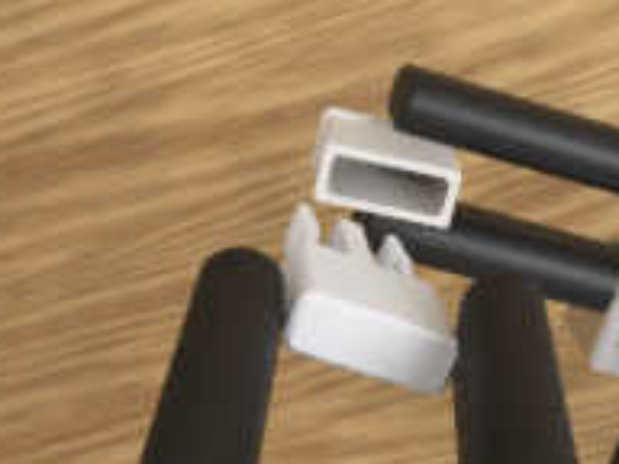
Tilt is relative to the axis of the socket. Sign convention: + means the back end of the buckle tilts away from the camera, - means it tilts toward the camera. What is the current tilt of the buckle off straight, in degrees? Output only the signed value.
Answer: +2
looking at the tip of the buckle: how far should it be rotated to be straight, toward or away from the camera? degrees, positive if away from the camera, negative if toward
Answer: +2°
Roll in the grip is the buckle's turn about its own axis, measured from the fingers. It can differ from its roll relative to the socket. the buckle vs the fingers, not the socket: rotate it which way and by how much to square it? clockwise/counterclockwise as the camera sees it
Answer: counterclockwise, 17°
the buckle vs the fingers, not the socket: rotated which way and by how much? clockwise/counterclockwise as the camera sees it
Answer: clockwise, 17°
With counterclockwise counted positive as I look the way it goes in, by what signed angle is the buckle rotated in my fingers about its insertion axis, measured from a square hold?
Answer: -17°
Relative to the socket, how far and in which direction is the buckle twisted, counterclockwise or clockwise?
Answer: It's twisted 10° clockwise.
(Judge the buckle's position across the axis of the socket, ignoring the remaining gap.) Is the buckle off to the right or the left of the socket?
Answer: It's off to the left.
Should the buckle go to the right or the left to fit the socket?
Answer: It should go to the right.
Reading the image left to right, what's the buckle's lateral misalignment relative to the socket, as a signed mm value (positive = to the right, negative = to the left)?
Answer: -9 mm
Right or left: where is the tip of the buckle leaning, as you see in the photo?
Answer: left
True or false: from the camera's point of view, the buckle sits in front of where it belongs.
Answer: False
